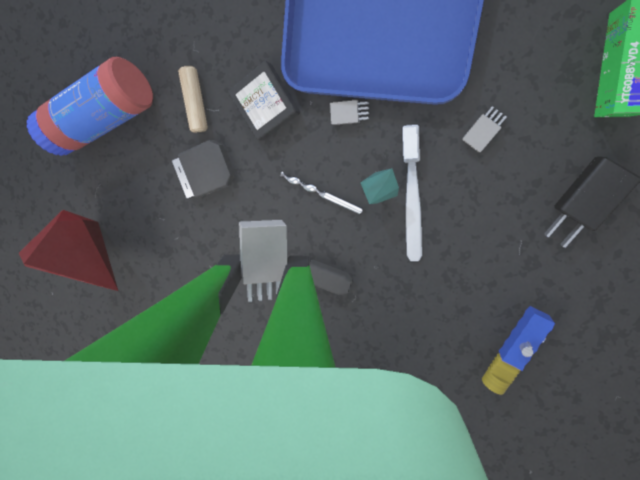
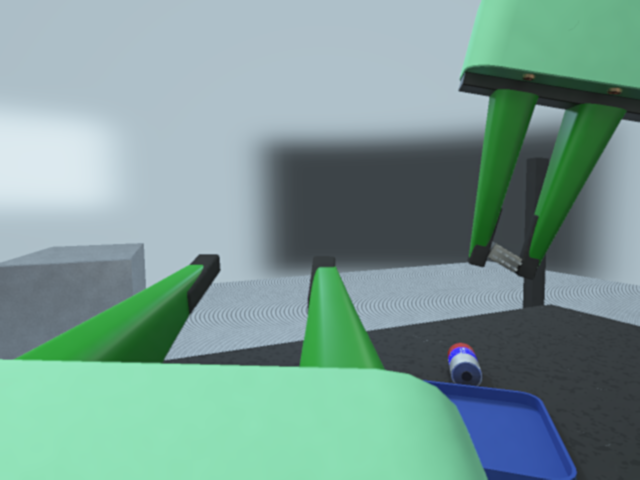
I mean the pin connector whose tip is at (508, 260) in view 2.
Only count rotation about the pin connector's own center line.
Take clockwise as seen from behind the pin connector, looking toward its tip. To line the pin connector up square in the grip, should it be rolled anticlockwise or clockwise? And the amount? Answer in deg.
clockwise, 18°
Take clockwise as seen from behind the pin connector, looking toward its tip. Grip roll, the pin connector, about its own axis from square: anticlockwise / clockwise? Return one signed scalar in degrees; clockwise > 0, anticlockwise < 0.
-18
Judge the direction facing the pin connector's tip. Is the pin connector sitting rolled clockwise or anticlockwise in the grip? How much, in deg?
clockwise, 18°
